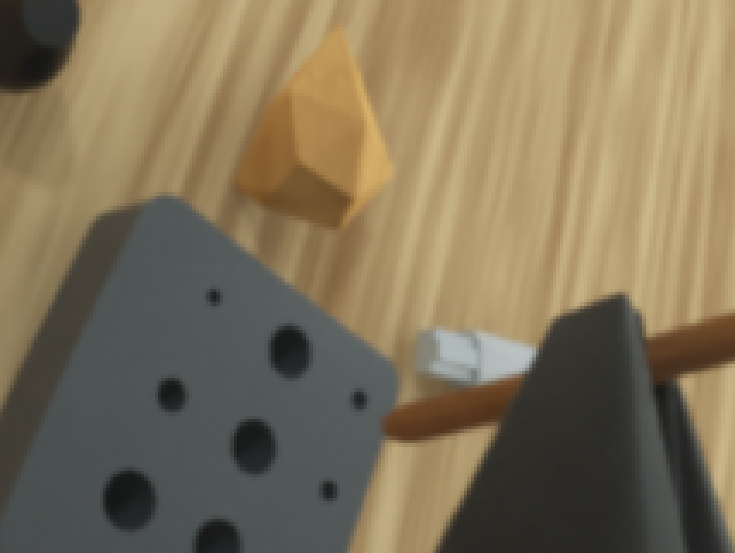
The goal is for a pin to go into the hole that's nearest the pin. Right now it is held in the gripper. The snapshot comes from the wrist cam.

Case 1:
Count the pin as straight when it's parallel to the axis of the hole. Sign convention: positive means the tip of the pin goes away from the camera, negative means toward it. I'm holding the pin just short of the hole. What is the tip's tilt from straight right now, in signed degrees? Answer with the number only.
-3

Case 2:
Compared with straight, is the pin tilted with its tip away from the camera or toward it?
It's tilted with its tip toward the camera.

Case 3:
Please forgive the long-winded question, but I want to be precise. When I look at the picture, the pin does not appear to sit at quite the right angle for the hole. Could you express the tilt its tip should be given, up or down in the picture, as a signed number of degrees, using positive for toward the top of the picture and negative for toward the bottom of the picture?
+10°

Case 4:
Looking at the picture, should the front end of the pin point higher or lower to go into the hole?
higher

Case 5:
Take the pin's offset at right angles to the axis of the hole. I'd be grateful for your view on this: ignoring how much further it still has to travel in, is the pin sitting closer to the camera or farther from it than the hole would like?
closer

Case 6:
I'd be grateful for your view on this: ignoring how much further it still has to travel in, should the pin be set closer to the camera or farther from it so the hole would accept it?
farther

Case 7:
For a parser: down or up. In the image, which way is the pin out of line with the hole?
down
